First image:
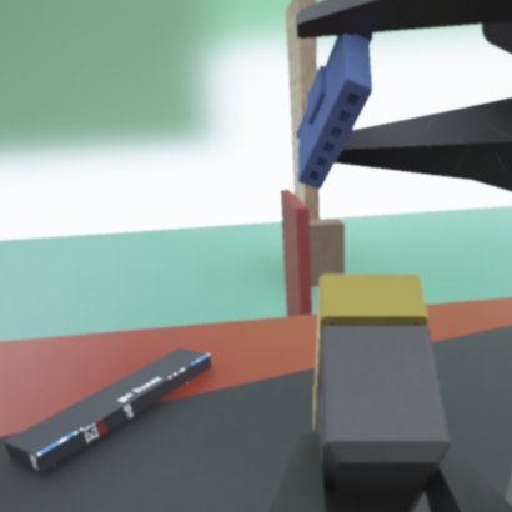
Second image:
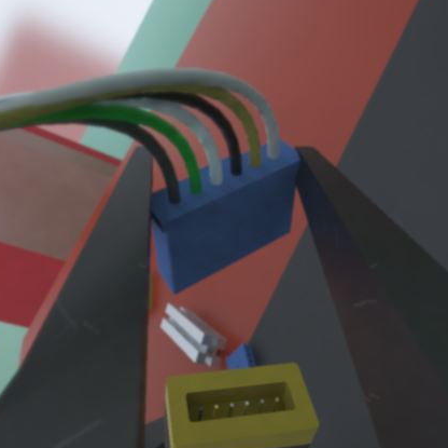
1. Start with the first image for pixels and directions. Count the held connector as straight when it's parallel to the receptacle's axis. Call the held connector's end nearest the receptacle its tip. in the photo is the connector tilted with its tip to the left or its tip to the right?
left

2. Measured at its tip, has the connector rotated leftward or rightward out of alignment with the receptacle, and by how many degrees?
Leftward, 2°

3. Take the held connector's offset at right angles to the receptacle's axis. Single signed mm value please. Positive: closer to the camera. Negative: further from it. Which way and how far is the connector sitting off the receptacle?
9.2

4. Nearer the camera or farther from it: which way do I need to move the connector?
Farther from it.

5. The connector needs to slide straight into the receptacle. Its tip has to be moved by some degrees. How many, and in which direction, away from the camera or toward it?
6 degrees, toward the camera.

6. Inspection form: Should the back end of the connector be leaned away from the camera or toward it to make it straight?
The back end should be leaned 6° away from the camera.

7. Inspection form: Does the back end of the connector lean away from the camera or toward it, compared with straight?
The back end leans 6° toward the camera.

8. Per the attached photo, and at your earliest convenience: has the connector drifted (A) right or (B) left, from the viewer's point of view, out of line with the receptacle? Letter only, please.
B

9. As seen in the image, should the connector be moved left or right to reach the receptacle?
Right

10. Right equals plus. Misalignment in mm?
-2.5 mm
